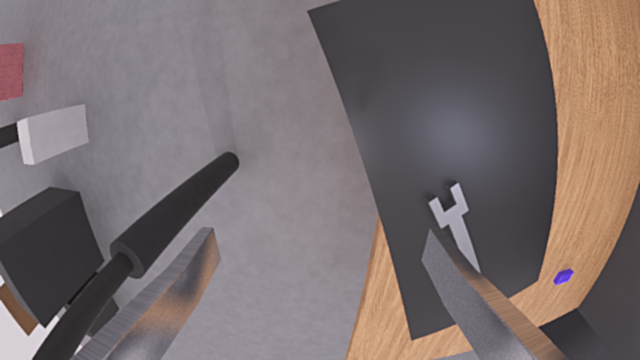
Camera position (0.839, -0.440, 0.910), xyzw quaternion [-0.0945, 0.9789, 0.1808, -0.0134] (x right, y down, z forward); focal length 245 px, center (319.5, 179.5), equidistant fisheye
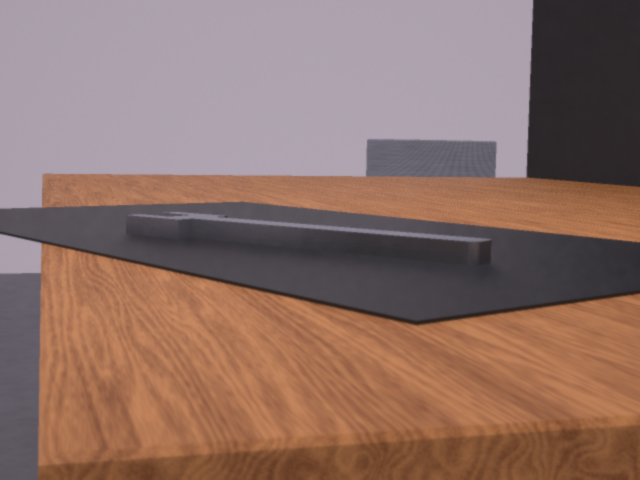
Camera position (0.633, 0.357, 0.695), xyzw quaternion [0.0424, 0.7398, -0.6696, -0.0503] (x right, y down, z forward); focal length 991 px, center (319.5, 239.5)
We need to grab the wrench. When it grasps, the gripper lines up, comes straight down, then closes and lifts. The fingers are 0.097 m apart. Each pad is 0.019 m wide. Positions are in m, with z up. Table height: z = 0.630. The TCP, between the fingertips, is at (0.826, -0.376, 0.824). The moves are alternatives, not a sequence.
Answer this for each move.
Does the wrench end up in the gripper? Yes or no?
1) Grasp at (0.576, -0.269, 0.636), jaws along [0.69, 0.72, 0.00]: Yes
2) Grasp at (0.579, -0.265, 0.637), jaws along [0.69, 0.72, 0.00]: Yes
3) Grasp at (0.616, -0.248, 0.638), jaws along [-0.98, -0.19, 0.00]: No
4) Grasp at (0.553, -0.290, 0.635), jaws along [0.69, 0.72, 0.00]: Yes
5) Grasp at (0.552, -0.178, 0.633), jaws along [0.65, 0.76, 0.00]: No
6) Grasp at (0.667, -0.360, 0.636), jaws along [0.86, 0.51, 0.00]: No
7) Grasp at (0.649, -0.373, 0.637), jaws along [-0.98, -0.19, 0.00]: No
